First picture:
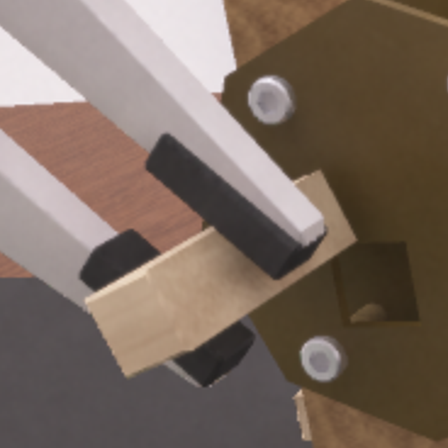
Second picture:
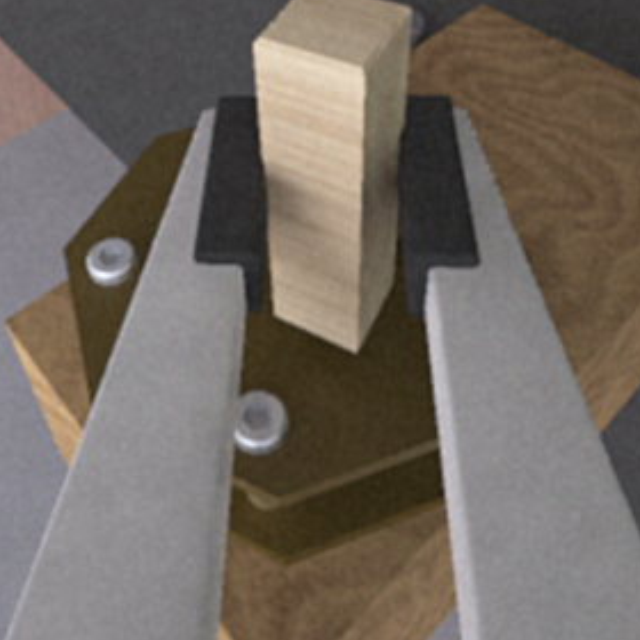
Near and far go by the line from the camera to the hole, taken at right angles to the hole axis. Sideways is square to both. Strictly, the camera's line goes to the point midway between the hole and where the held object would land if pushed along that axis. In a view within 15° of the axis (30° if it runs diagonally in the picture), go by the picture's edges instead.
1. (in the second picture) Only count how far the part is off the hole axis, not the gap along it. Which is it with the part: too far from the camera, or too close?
Too close to the camera, 12.2 mm.
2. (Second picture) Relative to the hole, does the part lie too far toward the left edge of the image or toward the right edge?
It lies too far toward the left edge.
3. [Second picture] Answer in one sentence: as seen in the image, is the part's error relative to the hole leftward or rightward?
Its error is leftward.
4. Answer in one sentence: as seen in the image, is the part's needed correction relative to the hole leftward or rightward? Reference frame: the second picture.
Its needed correction is rightward.
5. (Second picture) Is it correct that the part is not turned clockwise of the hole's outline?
Yes
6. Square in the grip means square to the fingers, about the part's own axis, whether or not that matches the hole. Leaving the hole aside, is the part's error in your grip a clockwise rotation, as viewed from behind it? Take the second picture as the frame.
Yes
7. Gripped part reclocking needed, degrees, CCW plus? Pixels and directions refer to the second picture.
+26°
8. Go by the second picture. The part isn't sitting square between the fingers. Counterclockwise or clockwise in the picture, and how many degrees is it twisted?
Clockwise, 26°
